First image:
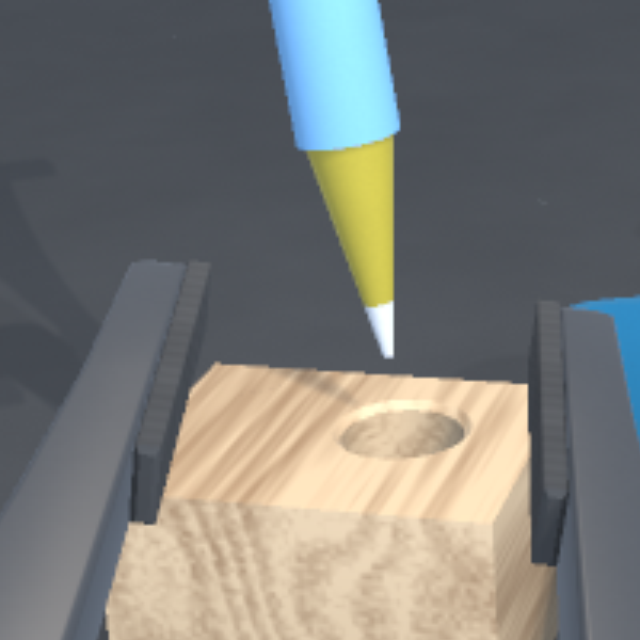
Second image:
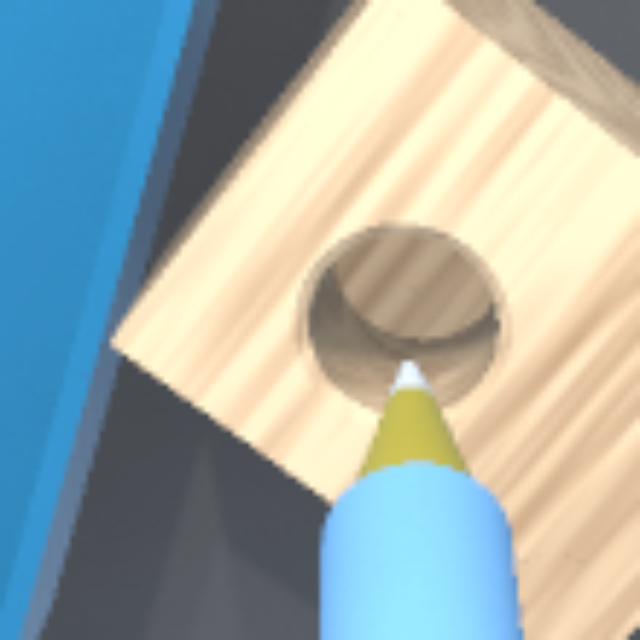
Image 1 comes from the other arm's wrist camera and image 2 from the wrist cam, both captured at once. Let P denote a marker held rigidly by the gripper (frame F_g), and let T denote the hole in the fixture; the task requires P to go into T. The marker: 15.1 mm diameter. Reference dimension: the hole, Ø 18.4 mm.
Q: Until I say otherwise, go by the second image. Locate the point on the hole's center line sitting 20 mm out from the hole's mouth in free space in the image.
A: [387, 397]
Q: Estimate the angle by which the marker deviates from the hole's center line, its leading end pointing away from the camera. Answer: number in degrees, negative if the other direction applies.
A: -6
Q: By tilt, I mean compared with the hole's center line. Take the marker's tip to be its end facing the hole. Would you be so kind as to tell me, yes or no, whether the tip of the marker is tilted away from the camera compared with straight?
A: No
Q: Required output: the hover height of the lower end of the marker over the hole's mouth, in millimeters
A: 12.0 mm
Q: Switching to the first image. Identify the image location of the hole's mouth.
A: [402, 428]
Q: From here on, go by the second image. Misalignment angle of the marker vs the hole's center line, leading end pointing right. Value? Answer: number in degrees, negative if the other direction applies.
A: -6
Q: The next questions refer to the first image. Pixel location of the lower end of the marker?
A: [388, 355]
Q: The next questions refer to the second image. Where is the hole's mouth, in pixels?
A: [402, 329]
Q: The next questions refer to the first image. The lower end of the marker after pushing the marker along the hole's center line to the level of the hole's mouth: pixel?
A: [393, 430]
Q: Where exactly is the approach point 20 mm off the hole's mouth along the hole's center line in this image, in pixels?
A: [394, 302]
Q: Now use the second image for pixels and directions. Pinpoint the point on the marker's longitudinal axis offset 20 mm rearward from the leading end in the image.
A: [414, 469]
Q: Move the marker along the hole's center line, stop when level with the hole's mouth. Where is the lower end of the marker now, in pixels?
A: [417, 329]
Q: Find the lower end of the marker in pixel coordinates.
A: [409, 368]
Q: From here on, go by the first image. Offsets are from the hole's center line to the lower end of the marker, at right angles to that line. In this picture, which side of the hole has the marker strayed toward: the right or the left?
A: It has strayed toward the left.
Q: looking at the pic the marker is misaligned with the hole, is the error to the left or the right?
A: to the left
